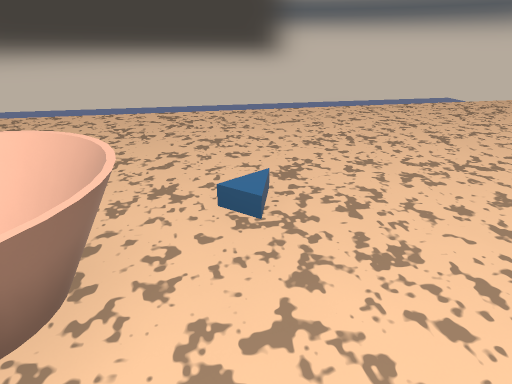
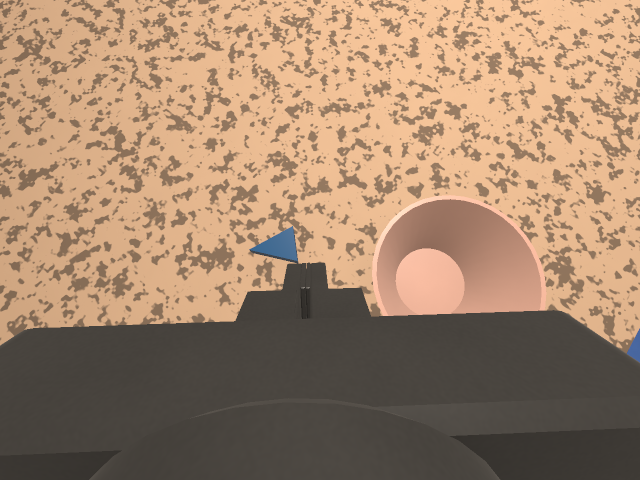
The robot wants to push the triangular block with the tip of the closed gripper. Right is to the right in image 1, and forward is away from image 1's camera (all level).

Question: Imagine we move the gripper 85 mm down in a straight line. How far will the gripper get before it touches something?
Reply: All the way
